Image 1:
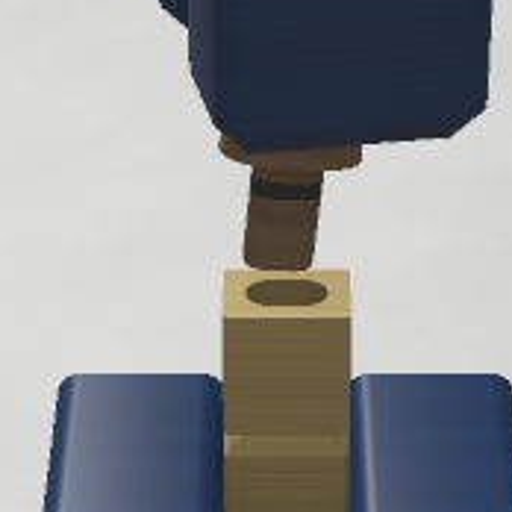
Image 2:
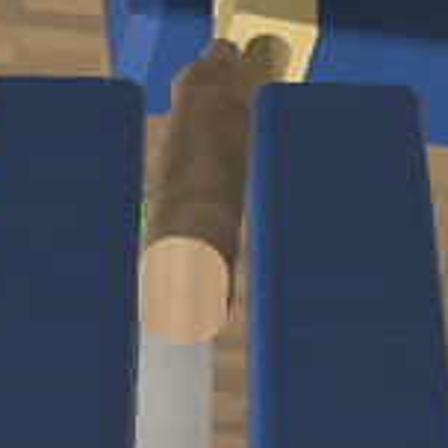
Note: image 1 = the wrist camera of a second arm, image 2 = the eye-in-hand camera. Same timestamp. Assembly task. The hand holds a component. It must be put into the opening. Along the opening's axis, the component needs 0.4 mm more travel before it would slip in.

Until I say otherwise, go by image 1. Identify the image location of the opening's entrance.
[286, 292]
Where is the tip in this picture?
[277, 262]
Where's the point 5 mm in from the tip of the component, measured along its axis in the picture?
[286, 181]
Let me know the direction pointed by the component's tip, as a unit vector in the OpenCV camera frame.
[-0.11, 0.91, 0.41]
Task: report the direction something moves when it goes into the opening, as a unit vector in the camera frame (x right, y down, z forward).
[0.00, 0.86, 0.51]
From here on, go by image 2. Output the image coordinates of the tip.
[221, 64]
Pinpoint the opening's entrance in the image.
[264, 61]
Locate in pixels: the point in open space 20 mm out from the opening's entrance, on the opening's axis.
[268, 254]
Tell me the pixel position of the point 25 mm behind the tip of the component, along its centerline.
[186, 268]
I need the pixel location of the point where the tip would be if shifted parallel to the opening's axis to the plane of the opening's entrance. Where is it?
[221, 60]
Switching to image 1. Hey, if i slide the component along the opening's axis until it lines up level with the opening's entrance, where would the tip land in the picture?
[277, 269]
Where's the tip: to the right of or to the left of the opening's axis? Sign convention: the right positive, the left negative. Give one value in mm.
-0.5
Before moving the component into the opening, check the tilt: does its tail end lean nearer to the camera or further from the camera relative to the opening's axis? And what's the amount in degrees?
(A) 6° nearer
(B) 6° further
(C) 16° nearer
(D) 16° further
B
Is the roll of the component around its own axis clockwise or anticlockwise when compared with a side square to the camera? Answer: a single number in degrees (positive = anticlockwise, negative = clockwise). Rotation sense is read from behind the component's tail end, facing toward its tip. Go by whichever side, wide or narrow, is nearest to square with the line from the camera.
+14
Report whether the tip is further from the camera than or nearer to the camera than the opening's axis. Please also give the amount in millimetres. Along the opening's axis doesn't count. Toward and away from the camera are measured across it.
further, 2.9 mm
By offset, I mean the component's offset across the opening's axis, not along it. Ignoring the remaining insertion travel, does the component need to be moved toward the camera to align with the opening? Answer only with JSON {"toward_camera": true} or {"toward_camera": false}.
{"toward_camera": true}
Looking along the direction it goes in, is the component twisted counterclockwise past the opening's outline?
Yes.
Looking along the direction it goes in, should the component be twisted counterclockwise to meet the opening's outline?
No.
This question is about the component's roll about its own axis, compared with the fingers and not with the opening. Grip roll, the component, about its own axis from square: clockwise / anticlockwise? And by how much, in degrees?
0°
